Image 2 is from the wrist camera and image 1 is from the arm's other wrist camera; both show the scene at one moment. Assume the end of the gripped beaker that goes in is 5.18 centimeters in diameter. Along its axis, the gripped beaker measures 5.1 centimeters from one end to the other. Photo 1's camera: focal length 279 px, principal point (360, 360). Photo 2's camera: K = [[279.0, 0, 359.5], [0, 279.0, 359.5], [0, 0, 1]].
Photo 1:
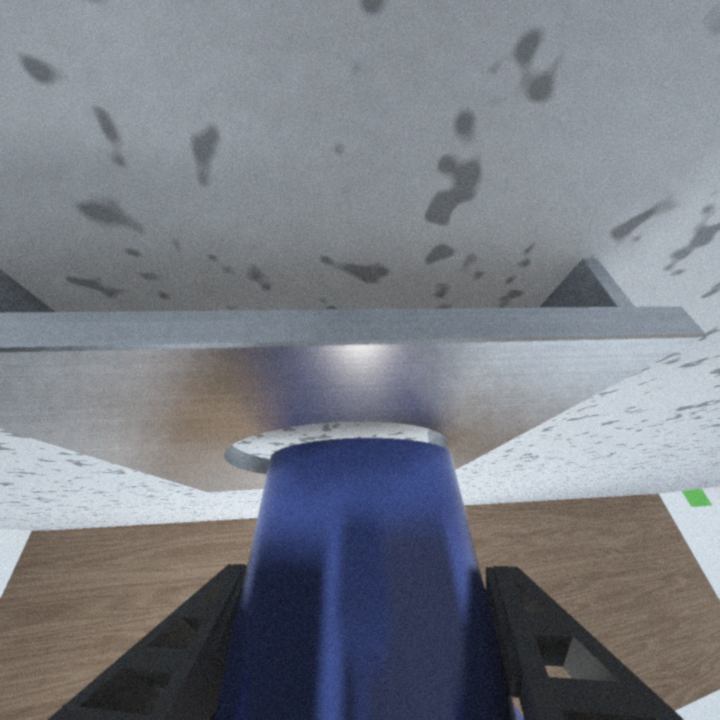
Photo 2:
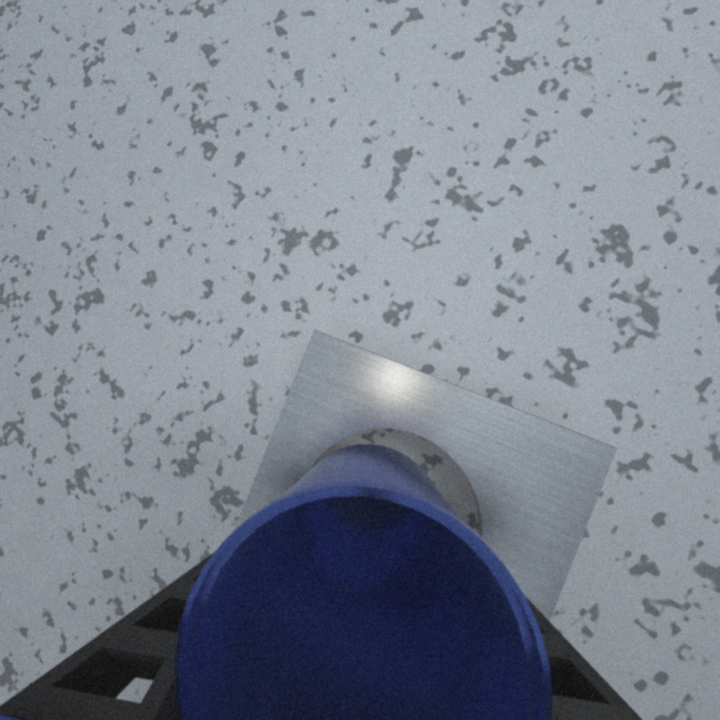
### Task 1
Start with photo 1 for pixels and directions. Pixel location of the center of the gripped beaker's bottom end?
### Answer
(360, 461)
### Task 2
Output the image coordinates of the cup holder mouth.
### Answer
(339, 457)
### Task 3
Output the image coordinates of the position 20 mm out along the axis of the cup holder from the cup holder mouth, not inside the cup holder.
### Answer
(342, 535)
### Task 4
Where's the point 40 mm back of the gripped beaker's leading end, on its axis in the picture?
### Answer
(364, 648)
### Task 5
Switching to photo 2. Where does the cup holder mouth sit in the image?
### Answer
(385, 521)
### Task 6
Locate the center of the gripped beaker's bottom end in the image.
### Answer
(367, 520)
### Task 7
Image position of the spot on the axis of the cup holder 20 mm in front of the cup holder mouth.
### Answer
(383, 558)
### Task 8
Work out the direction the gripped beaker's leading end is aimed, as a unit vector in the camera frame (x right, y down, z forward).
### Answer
[0.07, 0.06, 1.00]
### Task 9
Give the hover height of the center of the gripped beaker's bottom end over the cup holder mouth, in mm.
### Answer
1.6 mm
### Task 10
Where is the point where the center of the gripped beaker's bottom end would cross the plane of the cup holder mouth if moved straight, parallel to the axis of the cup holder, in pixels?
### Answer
(368, 517)
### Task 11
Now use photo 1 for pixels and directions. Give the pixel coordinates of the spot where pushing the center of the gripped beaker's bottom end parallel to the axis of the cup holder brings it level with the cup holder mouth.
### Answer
(360, 455)
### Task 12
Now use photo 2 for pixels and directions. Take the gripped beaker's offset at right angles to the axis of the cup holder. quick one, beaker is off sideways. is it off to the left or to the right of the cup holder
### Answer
to the left
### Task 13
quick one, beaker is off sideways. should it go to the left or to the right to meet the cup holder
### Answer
to the right
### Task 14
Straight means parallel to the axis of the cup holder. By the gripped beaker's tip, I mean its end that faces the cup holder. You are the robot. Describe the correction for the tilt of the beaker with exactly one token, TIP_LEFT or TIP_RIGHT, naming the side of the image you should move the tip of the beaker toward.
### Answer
TIP_RIGHT
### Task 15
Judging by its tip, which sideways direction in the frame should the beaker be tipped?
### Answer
Right
